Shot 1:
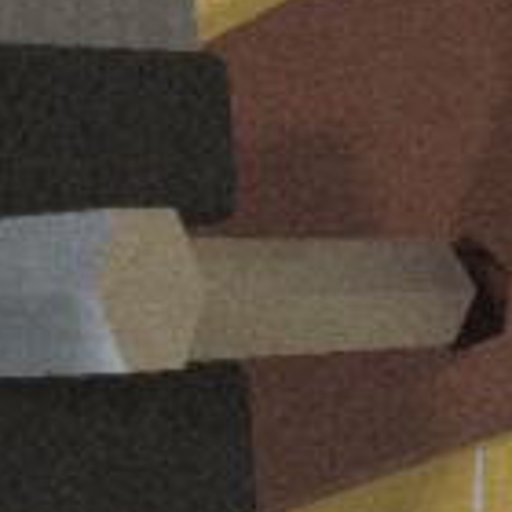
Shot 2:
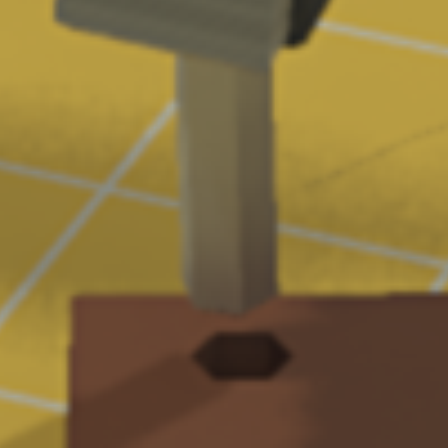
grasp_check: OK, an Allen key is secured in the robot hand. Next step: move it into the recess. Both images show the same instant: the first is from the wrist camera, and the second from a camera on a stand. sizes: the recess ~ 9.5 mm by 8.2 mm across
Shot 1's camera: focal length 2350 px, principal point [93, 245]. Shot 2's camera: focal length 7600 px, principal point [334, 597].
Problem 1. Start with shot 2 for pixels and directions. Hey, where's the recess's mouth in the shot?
[242, 355]

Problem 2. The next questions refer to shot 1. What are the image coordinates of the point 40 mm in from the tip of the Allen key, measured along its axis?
[101, 302]

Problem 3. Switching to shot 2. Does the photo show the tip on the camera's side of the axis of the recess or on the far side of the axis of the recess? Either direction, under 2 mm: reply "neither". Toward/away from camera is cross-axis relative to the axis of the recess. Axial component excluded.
neither

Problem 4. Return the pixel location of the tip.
[230, 292]

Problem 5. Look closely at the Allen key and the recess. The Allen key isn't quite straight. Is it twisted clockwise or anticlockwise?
clockwise

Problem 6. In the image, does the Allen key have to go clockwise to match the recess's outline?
No.

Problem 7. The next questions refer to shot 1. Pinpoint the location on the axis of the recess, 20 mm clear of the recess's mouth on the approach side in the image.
[321, 304]

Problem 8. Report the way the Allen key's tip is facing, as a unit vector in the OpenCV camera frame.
[0.62, 0.00, 0.78]

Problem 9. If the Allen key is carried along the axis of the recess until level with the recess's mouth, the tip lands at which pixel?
[472, 290]

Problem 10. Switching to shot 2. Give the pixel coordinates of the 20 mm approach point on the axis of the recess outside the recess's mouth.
[240, 168]

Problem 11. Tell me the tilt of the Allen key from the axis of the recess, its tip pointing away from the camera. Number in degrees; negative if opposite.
+1

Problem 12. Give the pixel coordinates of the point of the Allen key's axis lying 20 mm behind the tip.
[224, 104]

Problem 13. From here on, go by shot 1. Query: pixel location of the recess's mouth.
[462, 294]

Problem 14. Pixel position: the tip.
[427, 293]

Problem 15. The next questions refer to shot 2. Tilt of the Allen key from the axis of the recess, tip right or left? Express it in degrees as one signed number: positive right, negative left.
+1

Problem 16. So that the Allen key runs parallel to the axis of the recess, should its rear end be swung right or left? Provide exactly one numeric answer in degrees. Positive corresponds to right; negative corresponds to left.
+1

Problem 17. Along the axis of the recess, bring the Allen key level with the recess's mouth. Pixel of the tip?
[231, 355]
